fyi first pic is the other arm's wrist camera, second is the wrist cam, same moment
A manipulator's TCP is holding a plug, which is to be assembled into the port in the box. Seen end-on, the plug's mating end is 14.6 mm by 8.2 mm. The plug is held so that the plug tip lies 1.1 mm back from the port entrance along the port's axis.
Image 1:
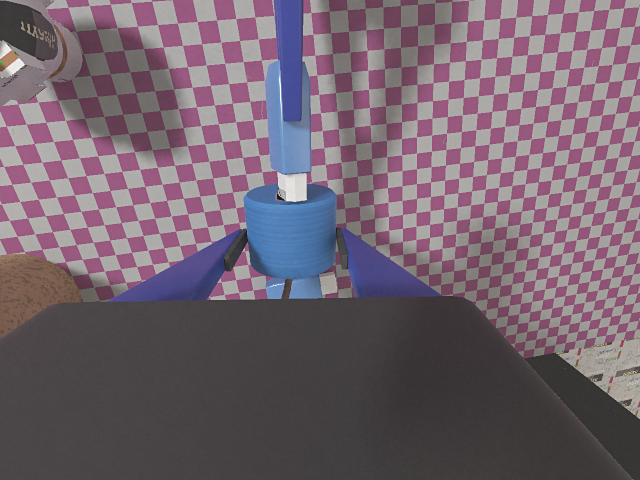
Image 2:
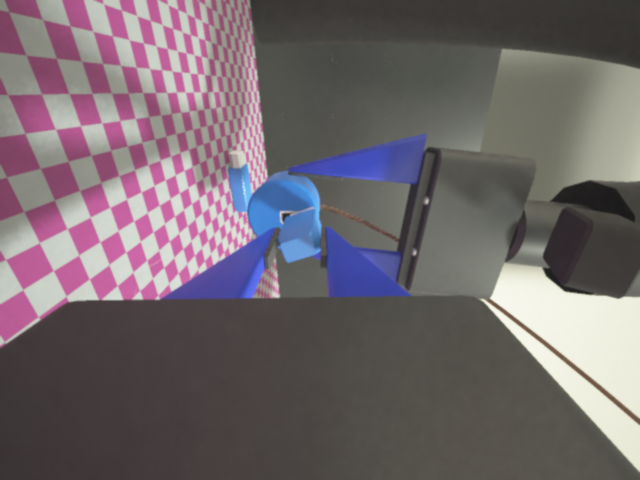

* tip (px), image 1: (291, 197)
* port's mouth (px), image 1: (286, 196)
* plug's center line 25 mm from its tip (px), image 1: (289, 136)
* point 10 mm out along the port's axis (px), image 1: (285, 173)
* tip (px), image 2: (304, 216)
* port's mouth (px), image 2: (294, 219)
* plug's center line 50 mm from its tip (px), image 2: (298, 249)
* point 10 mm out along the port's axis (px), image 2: (292, 224)
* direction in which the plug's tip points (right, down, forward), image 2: [0.01, -0.36, 0.93]
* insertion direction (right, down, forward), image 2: [0.01, -0.36, 0.93]
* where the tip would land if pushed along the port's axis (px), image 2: (304, 216)
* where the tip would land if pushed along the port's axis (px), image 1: (291, 199)

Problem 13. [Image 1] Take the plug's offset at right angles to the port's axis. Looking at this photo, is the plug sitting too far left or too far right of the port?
It's sitting too far right.

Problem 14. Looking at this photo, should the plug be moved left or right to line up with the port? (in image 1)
It should be moved left.

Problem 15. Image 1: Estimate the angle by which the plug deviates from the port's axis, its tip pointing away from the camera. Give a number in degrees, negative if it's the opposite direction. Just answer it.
0.0

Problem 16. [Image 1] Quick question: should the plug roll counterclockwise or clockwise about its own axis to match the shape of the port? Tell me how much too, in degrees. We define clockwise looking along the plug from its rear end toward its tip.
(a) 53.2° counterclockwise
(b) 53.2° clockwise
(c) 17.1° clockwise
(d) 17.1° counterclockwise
c

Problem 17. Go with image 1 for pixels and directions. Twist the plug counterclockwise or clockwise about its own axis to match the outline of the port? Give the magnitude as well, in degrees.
clockwise, 17.1°

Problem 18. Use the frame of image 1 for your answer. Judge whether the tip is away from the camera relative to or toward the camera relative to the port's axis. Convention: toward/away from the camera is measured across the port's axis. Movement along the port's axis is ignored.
toward

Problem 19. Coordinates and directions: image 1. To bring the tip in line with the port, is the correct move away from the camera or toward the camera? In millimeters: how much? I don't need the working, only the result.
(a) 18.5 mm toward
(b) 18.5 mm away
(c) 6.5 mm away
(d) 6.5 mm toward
c
